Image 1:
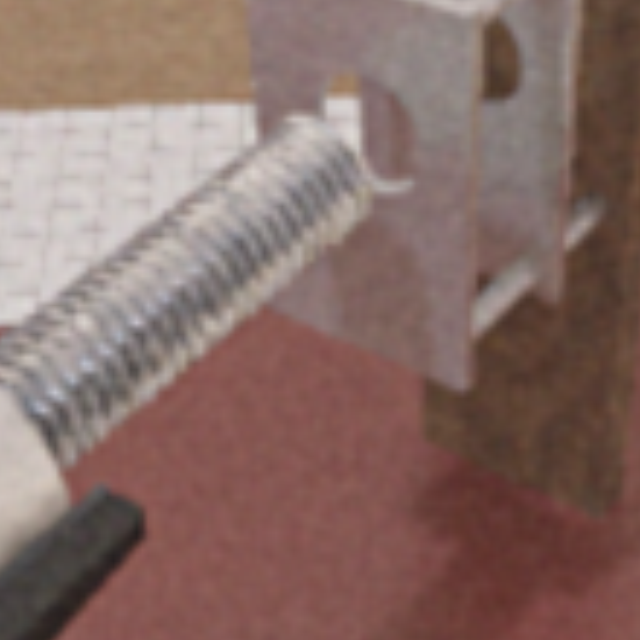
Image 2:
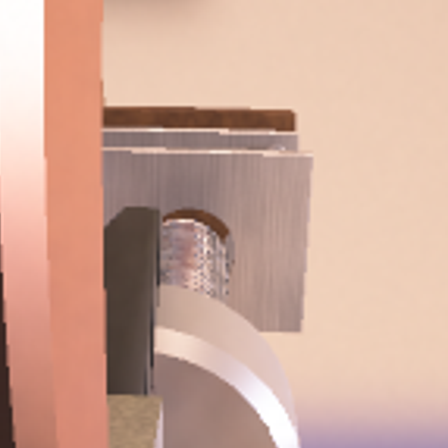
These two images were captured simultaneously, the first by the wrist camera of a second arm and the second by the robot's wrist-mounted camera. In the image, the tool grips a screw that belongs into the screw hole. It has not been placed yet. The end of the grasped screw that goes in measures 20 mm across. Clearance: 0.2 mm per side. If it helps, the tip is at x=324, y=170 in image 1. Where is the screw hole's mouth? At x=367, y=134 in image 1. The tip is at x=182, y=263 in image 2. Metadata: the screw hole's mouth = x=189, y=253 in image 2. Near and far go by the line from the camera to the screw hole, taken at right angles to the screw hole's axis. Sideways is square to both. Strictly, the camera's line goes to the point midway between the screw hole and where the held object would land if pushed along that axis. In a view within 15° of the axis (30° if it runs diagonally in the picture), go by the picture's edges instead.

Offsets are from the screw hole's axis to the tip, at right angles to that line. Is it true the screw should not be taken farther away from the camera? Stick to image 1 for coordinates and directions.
Yes

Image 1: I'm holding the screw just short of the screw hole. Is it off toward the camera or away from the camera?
It's off away from the camera.

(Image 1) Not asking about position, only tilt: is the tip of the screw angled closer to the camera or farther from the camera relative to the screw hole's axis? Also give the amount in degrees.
3° closer

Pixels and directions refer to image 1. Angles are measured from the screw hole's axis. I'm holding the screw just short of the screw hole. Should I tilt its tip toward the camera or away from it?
Away from the camera.
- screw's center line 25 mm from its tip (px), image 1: x=218, y=254
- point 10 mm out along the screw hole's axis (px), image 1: x=329, y=163
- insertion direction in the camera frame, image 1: [0.60, -0.54, 0.58]
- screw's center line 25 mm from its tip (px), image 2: x=173, y=300
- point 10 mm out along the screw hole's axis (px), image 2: x=188, y=267
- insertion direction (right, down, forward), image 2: [-0.03, -0.36, 0.93]
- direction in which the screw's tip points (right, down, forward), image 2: [0.01, -0.33, 0.94]
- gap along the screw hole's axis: 10.2 mm
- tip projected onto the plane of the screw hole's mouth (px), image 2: x=183, y=249
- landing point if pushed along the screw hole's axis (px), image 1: x=362, y=140

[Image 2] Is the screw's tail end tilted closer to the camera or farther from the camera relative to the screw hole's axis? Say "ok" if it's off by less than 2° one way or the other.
ok
